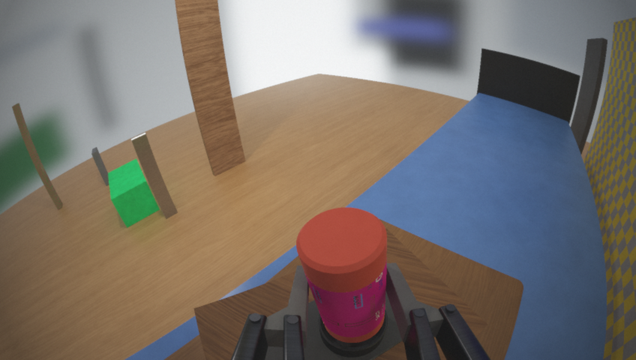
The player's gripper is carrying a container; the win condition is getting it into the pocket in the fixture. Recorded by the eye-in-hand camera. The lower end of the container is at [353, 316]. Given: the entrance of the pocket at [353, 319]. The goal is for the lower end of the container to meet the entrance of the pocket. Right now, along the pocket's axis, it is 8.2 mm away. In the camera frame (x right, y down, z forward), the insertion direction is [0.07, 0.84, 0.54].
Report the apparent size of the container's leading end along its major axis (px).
54
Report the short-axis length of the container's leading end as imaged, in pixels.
46
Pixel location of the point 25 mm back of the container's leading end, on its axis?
[350, 298]
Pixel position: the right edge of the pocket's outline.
[383, 320]
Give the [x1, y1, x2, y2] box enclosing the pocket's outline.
[323, 294, 383, 346]
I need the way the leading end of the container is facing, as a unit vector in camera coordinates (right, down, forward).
[0.17, 0.85, 0.50]
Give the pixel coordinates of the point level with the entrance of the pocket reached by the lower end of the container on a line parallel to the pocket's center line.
[353, 321]
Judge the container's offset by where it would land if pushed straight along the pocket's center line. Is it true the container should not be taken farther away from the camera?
No
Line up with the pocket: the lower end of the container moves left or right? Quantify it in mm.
0 mm
